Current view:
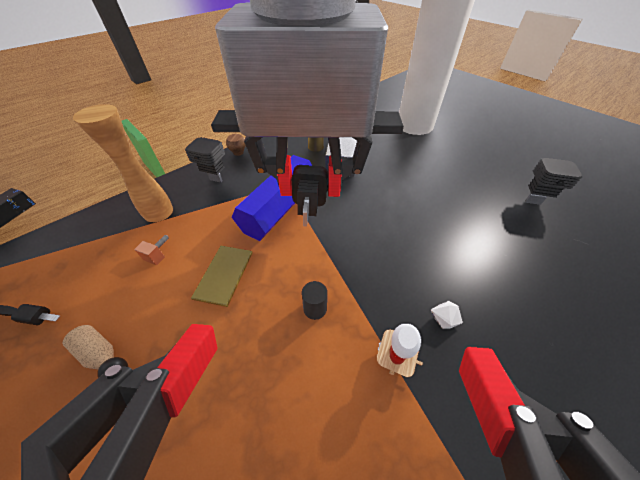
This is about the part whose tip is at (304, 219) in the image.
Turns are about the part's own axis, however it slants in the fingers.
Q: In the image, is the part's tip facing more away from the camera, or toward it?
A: toward
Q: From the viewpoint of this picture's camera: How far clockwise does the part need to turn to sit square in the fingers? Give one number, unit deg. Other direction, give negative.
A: -2
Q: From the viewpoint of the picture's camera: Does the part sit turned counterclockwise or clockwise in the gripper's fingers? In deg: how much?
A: clockwise, 2 deg
